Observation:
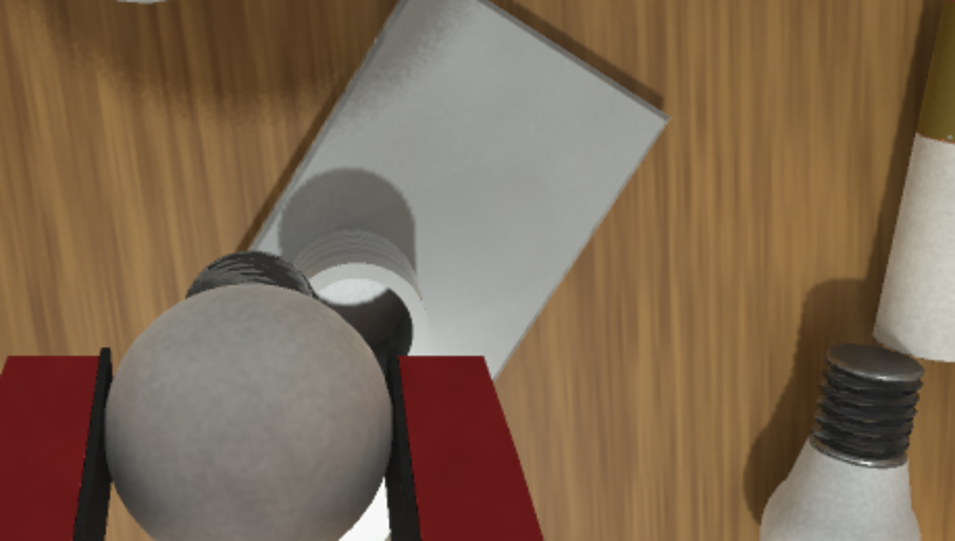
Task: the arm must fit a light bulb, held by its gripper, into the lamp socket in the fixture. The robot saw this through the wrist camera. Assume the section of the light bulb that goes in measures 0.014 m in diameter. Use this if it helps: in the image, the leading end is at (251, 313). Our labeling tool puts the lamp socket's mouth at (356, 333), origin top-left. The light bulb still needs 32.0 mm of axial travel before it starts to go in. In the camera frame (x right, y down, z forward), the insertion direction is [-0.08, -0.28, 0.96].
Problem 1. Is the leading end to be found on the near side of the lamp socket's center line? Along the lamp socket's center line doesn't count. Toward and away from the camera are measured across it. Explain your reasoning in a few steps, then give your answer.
Leading end at (251, 313), lamp socket at (356, 333)
Gap along the axis ≈ 32.0 mm
Pushed straight in, it lands at (260, 232)
Its miss has a component of 102.9 px to the near side
Scale that way ≈ 7.53 px/mm
Offset = 102.9 / 7.53 = 13.7 mm
So: yes
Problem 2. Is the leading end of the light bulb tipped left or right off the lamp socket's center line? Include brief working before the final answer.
Leading end at (251, 313)
30 mm back along its center line: (250, 433)
If it were straight, that would be at (237, 432)
The difference has a component of 12.6 px right
At about 12.76 px/mm, that's 12.6 / 12.76 = 1.0 mm
Its tail end leans asin(1.0 / 30) = 2° that way, so its leading end points left
So: left
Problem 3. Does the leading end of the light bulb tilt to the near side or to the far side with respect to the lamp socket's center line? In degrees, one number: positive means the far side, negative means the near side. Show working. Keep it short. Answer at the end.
Leading end at (251, 313)
30 mm back along its center line: (250, 433)
If it were straight, that would be at (237, 432)
The difference has a component of 0.9 px to the far side
At about 11.72 px/mm, that's 0.9 / 11.72 = 0.1 mm
Its tail end leans asin(0.1 / 30) = 0° that way
So: 0
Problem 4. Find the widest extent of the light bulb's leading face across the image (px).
133
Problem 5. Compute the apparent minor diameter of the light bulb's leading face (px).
125
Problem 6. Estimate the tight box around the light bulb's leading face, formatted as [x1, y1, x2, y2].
[184, 249, 317, 374]
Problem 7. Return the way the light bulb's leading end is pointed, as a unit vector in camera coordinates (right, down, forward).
[-0.11, -0.28, 0.95]
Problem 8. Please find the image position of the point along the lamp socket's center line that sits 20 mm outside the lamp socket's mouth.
(363, 391)
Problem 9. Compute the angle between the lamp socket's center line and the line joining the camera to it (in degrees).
19
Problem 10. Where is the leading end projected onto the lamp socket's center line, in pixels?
(368, 433)
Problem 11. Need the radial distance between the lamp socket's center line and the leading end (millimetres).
18.1
